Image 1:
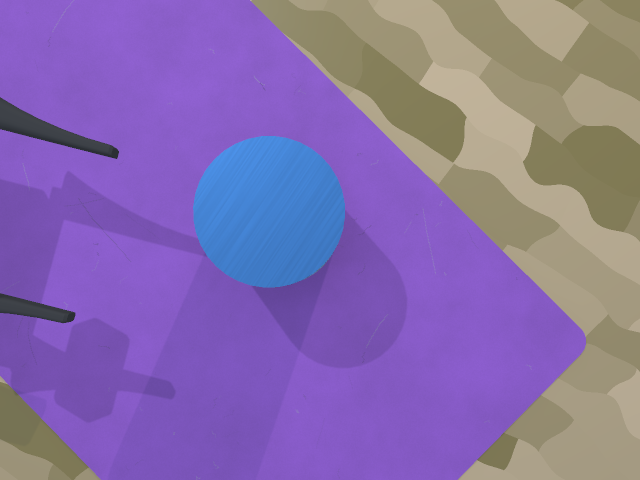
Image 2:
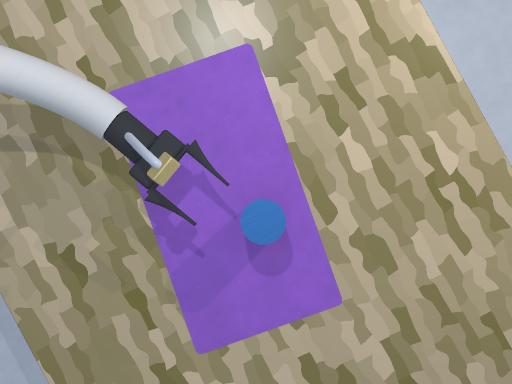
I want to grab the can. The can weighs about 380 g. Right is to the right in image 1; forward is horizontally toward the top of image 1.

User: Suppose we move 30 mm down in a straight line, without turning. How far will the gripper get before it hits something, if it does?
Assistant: All the way
